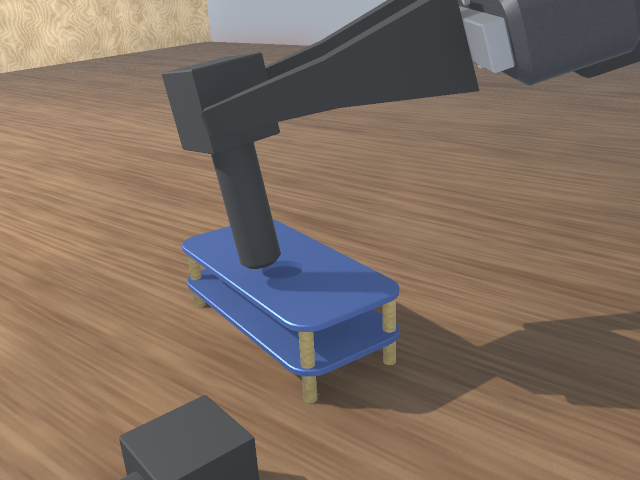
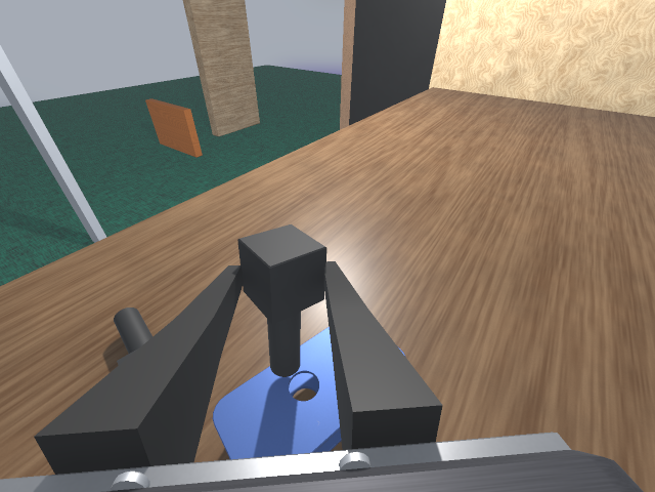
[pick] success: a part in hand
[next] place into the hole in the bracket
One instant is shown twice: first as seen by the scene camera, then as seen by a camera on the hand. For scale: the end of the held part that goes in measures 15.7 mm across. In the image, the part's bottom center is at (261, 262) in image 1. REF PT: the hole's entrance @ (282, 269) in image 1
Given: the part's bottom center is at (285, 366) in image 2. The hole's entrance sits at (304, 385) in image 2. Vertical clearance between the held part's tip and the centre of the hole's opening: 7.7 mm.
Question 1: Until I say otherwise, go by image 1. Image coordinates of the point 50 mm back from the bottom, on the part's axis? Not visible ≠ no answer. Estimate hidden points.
(228, 133)
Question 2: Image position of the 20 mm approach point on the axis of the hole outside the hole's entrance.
(278, 222)
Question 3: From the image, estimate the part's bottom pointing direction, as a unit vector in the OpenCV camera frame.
[0.20, 0.92, 0.34]
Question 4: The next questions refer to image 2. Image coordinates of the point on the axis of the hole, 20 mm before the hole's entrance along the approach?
(302, 364)
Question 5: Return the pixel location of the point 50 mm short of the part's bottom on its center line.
(283, 290)
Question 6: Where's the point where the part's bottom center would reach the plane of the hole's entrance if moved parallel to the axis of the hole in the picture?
(286, 374)
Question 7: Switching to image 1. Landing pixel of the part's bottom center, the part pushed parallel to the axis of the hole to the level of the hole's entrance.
(263, 280)
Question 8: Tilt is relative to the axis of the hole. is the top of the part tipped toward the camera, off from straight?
no
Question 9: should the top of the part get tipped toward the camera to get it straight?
yes
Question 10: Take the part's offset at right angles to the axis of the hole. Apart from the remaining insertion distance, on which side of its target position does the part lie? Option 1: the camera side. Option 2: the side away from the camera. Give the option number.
1
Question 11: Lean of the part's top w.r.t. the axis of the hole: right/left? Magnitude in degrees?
left, 9 degrees
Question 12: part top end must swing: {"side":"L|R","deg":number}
{"side":"R","deg":9}
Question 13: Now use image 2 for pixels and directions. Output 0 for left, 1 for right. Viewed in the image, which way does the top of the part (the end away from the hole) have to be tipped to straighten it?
0
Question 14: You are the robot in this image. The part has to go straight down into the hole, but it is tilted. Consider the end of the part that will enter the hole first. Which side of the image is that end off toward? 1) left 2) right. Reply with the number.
1
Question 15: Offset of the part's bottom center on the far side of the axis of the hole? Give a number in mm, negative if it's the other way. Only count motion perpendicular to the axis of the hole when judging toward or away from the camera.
8
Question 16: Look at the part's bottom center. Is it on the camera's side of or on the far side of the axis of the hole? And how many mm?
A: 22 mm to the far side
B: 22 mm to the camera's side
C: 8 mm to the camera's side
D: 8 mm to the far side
D
